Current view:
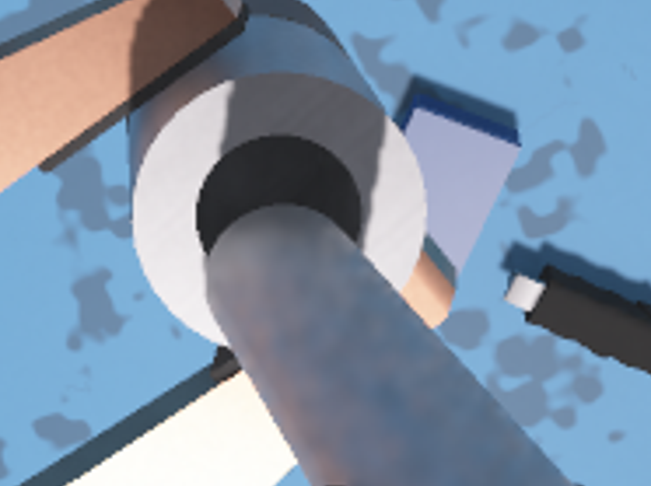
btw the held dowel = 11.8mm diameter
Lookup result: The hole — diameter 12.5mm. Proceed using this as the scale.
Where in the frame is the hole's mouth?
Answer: (278, 215)
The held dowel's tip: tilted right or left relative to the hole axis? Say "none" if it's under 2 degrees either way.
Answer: left
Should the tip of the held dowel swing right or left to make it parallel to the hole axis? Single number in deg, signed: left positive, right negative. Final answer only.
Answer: -6
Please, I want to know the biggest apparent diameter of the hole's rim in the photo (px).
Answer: 167 px
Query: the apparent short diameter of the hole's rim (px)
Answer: 159 px
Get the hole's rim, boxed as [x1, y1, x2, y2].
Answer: [195, 135, 361, 294]
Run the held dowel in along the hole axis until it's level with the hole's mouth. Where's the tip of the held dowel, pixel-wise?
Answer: (280, 277)
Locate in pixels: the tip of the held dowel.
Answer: (281, 280)
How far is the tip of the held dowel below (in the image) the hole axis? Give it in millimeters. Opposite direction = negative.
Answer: 4.8
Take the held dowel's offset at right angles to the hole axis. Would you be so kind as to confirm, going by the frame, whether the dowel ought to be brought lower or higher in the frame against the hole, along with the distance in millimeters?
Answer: Higher, 4.8 mm
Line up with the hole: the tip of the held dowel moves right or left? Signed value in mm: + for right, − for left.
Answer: -0.4
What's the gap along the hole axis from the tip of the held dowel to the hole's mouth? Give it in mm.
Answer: Can't tell exactly from nearly end-on: about 0 to 13 mm. A look from the side would help.
